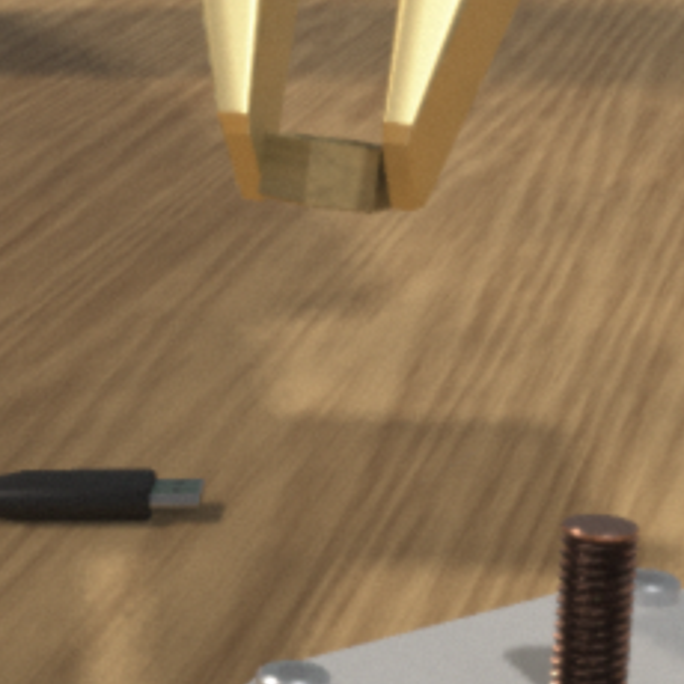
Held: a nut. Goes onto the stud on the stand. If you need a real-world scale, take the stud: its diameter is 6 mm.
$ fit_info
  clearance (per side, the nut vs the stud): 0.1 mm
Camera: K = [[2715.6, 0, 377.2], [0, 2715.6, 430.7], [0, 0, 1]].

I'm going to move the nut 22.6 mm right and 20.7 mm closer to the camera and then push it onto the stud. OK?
No. Tilt the nut's rear end 5° left and 6° closer to the camera, pivoting on its leading end. Then make that move, and guide it straight on.
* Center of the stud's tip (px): (600, 524)
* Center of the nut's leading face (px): (324, 204)
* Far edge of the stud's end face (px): (599, 513)
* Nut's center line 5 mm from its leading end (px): (332, 141)
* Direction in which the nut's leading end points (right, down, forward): [-0.13, 0.98, 0.16]
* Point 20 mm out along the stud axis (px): (619, 259)
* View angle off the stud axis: 74°
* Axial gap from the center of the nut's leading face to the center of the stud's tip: 19.2 mm
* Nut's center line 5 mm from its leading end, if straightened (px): (327, 142)
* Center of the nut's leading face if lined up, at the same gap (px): (618, 269)
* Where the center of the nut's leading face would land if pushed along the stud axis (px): (314, 436)
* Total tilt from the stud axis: 7°
